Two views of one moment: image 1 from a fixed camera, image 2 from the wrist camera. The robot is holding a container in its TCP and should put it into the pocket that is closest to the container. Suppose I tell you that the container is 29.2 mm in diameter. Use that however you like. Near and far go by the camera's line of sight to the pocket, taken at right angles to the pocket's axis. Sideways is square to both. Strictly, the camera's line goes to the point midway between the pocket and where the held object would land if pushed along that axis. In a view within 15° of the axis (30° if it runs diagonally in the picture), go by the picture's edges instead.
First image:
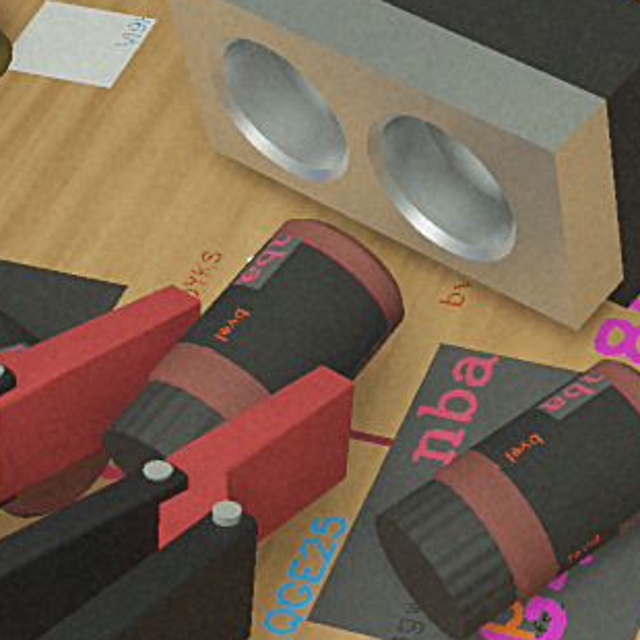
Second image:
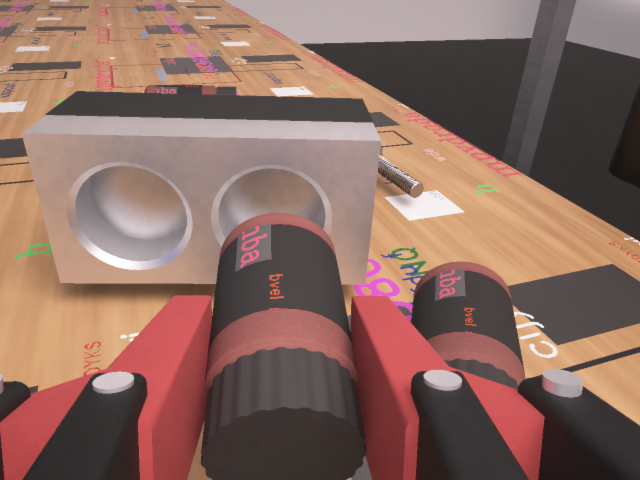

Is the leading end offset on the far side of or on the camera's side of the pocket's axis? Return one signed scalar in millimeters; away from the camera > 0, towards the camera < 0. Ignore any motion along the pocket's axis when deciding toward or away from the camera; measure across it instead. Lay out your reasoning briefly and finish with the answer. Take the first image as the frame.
The first image: leading end at (348,266), pocket at (440,189)
The second image: leading end at (277,256), pocket at (272,220)
Let g be the gap along the axis, d the offset away from the first image's camera, and s the offset downward in the first image
s ≈ -1.9 mm
In the first image it looks 22.8 mm out along the axis: 0.87 g + 0.49 d = 22.8
In the second image it looks 2.0 mm across the axis (right is positive): -0.55 d + 0.84 s = 2.0
Solving: g = 29.9 mm, d = -6.5 mm
Final answer: -6.5

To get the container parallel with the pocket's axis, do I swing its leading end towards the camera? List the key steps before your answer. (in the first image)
If it were straight, the container would be seen about 64° from end-on
It's seen about 67° from end-on
Its tail end leans 67 - 64 = 3° away from the camera, so its leading end points towards the camera
Final answer: No

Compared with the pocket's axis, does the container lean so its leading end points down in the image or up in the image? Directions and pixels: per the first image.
Up

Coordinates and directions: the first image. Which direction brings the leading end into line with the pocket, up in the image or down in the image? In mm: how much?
Down, 1.9 mm
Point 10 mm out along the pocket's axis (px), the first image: (408,220)
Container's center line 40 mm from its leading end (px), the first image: (216,420)
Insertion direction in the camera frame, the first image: [0.56, -0.63, 0.54]
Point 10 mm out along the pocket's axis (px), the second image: (271,237)
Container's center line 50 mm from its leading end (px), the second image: (283,431)
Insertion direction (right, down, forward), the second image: [-0.05, -0.50, 0.86]
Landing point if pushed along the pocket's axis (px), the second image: (279,203)
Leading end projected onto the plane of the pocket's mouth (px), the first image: (444,171)

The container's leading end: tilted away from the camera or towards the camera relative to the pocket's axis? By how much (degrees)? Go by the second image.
Towards, 5°

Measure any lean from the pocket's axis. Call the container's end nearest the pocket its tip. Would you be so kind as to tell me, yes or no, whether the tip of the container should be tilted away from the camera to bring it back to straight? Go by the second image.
Yes
